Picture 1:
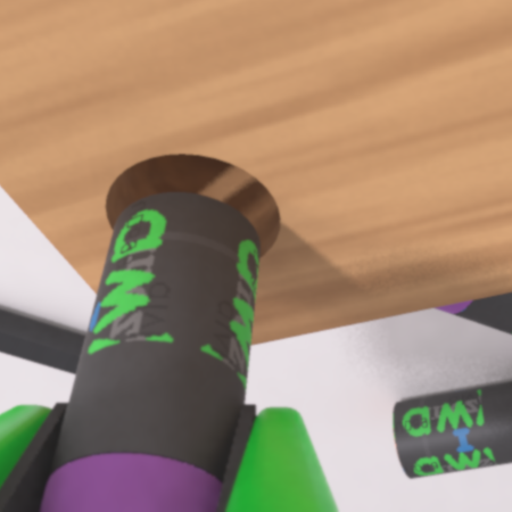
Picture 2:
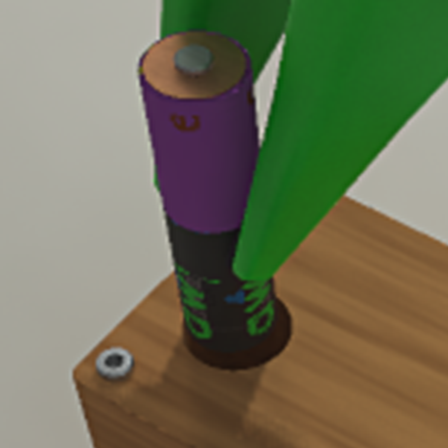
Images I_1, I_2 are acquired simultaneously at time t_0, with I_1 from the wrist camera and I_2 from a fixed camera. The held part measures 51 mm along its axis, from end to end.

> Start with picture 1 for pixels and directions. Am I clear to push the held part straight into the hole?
Yes. It's lined up and straight, so push it straight in.
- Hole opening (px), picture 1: (193, 218)
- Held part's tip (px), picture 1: (188, 240)
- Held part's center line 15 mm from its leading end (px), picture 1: (164, 371)
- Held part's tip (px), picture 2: (231, 318)
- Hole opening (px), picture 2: (237, 327)
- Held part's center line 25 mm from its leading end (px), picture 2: (214, 204)
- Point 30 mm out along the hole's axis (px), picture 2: (218, 190)
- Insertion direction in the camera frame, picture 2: [-0.06, 0.58, 0.82]
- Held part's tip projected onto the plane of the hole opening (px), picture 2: (232, 328)
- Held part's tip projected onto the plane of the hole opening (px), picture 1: (191, 222)
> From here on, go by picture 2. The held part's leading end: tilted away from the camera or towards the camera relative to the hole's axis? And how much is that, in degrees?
0°
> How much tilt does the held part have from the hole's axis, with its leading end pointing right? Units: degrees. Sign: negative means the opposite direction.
0
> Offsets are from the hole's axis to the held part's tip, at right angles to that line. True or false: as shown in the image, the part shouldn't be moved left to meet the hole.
True
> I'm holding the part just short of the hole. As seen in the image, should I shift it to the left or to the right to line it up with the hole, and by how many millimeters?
To the right, 0.7 mm
